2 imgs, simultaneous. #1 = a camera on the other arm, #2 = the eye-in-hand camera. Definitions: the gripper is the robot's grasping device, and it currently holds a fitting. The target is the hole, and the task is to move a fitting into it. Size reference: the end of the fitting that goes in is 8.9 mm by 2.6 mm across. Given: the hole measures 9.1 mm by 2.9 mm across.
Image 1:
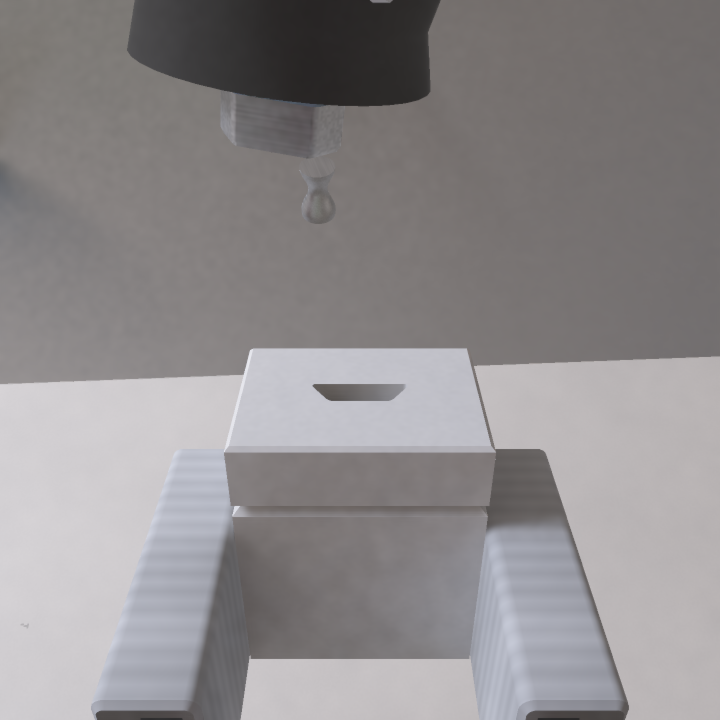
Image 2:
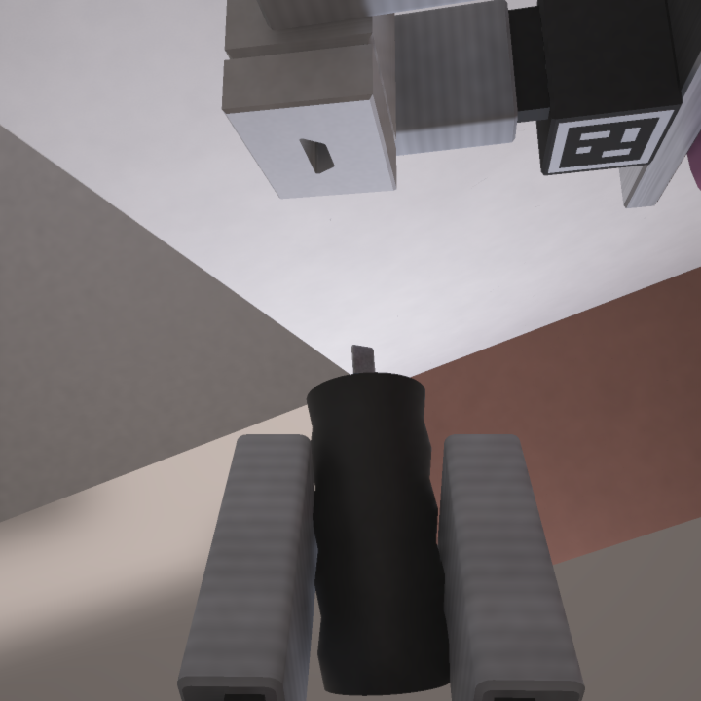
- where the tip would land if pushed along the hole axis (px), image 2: (362, 175)
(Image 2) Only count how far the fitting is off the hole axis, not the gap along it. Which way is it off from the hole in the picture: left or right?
Right
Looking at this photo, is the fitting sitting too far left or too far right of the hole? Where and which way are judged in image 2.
It's sitting too far right.
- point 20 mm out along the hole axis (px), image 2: (316, 311)
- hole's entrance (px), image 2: (319, 156)
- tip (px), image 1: (276, 146)
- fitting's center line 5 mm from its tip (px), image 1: (280, 73)
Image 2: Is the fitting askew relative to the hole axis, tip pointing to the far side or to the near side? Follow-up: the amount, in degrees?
8° to the far side
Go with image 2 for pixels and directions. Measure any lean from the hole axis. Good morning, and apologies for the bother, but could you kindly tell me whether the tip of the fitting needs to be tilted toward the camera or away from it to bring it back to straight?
Toward
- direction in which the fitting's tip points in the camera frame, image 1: [-0.12, 0.79, 0.60]
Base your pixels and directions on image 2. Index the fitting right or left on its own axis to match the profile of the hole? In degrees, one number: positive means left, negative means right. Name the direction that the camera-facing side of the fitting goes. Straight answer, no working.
8
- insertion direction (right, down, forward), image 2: [0.00, -0.98, 0.21]
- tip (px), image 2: (362, 355)
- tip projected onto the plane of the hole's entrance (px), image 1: (293, 421)
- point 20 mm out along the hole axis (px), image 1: (359, 185)
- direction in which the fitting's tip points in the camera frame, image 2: [-0.06, -0.94, 0.34]
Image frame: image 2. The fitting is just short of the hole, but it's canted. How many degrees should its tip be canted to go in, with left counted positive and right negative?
-4°
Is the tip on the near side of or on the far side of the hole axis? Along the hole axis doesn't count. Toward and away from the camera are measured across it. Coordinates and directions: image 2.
far side
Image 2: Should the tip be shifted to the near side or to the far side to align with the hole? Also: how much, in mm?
5.0 mm to the near side
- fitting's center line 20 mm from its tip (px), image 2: (375, 520)
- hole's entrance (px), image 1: (359, 392)
